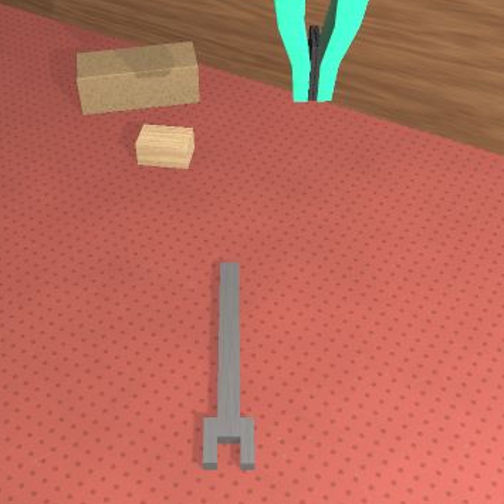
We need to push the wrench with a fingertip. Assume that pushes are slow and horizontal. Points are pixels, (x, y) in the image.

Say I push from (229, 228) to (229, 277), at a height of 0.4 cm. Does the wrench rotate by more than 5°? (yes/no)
no
